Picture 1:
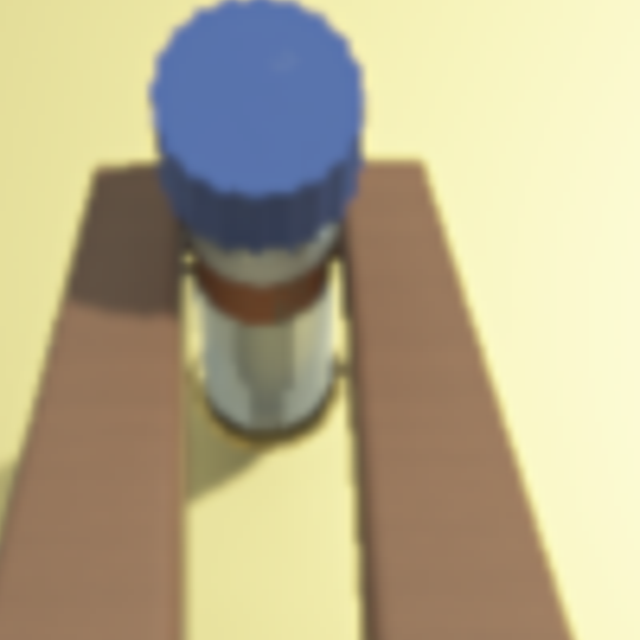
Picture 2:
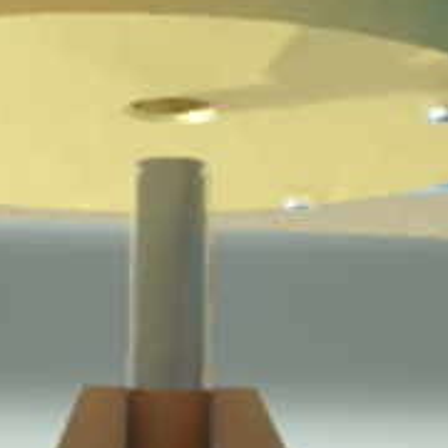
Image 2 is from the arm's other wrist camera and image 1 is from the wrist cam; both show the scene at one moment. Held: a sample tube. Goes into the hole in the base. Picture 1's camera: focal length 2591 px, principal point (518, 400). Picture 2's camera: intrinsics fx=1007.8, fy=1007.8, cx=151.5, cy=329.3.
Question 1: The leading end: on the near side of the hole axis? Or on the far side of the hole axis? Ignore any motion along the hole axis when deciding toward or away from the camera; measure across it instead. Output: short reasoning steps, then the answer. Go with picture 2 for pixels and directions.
Picture 2: leading end at (171, 164), hole at (171, 110)
Picture 1: leading end at (266, 369), hole at (266, 379)
Let g be the gap along the axis, d the offset away from picture 2's camera, and s the offset to the right in picture 2
s ≈ 0.1 mm
In picture 2 it looks 5.6 mm out along the axis: 0.97 g + 0.25 d = 5.6
In picture 1 it looks 0.7 mm out along the axis: 0.27 g + 0.96 d - 0.03 s = 0.7
Solving: g = 6.0 mm, d = -1.0 mm
Answer: near side
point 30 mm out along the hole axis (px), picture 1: (262, 239)
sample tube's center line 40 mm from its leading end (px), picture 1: (260, 158)
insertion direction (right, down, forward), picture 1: [-0.09, 0.26, 0.96]
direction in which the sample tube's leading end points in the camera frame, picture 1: [-0.09, 0.26, 0.96]
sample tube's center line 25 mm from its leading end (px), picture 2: (168, 397)
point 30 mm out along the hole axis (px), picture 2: (168, 387)
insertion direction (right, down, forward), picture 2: [0.01, -1.00, 0.04]
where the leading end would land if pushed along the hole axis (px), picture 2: (172, 108)
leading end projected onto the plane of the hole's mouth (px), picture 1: (267, 393)

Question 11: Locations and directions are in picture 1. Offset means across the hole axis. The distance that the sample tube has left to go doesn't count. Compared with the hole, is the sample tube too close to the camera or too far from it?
Too close

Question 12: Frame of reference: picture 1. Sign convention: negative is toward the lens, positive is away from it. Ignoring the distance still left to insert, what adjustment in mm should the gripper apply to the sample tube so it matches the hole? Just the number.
1.0
